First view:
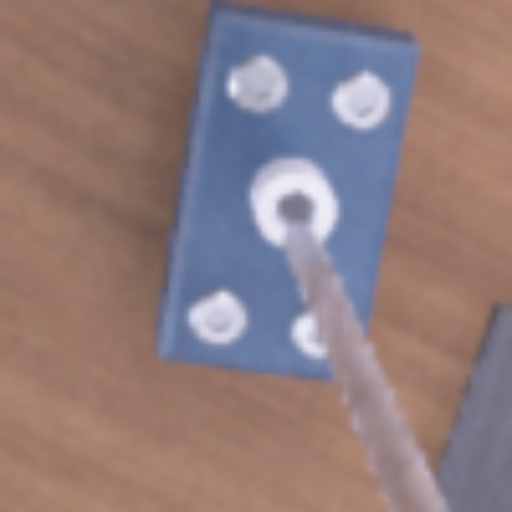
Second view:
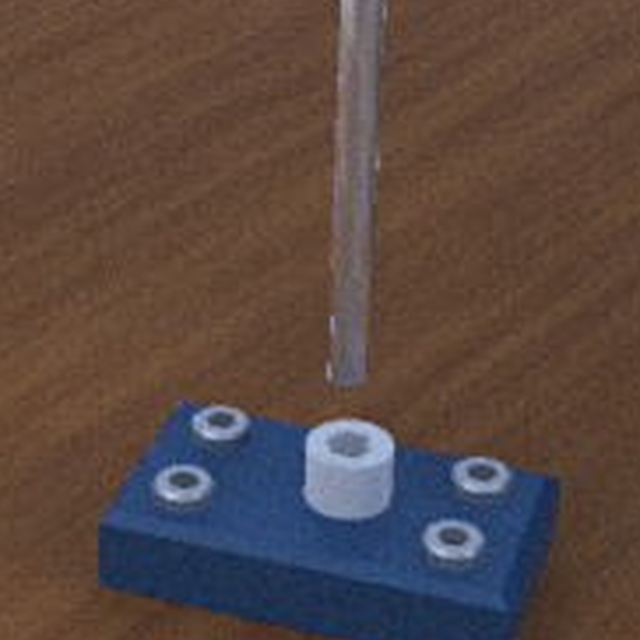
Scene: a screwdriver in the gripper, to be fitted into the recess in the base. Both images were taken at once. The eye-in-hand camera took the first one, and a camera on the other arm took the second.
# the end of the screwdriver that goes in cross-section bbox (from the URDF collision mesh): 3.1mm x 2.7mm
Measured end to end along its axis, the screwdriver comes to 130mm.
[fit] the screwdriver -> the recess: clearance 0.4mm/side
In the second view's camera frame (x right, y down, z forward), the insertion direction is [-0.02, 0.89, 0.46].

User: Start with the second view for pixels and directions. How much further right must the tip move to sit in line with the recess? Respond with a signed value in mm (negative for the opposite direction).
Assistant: 0.5
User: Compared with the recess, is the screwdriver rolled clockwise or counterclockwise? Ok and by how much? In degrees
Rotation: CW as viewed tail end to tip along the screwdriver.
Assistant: Unclear from this view: probably between 32° clockwise and 1° counterclockwise. A closer look or another angle would help.
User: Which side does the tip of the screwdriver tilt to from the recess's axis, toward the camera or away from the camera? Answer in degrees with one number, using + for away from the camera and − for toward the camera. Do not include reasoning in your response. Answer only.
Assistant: 1
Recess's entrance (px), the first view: [296, 210]
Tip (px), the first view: [299, 237]
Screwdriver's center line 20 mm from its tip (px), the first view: [335, 321]
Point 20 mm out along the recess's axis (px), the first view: [326, 288]
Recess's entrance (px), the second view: [350, 444]
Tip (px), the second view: [346, 378]
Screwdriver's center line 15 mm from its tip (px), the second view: [354, 210]
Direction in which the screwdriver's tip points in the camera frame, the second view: [-0.01, 0.88, 0.47]
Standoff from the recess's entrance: 5.8 mm
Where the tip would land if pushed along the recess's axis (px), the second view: [343, 441]
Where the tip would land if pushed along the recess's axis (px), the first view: [292, 217]
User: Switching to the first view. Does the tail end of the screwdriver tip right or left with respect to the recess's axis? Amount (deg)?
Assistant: 1° right
